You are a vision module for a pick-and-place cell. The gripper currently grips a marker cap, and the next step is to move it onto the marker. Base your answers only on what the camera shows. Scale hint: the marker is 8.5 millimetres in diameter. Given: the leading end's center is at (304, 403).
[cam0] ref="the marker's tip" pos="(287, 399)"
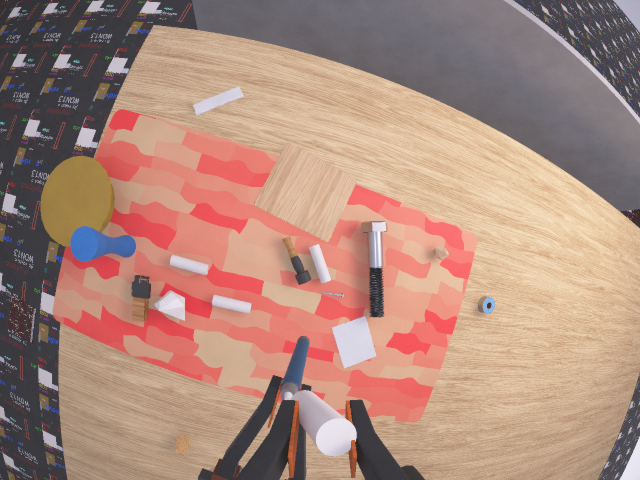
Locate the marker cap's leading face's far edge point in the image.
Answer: (302, 417)
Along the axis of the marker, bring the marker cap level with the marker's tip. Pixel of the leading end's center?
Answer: (304, 399)
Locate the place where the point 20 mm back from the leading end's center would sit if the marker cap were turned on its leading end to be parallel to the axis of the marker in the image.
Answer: (301, 424)
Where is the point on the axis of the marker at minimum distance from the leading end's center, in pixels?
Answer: (285, 403)
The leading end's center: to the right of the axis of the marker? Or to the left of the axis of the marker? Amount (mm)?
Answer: 8.1 mm right
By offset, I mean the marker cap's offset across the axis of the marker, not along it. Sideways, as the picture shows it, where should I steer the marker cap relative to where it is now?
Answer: Further left
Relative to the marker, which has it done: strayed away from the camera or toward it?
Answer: toward
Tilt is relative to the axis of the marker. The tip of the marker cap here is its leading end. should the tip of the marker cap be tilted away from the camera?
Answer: no
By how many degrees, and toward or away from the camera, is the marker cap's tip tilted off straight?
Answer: 14.7 degrees, away from the camera.
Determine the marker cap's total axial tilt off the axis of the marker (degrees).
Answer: 19.7
